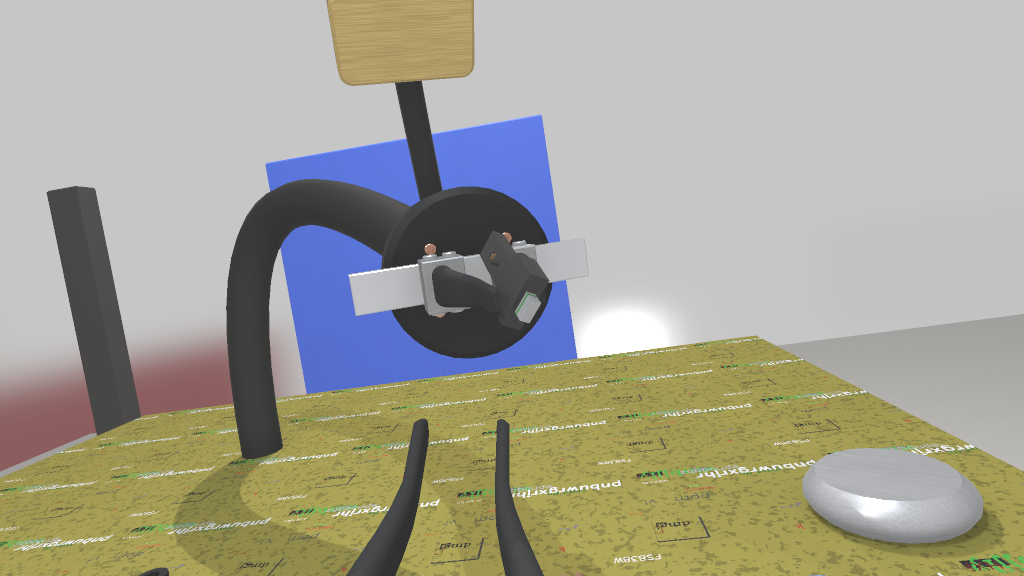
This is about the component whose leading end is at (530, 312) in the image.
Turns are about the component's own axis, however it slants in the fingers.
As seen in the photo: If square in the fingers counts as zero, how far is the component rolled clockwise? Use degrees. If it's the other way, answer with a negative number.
29
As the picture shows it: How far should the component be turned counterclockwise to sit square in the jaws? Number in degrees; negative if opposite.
29
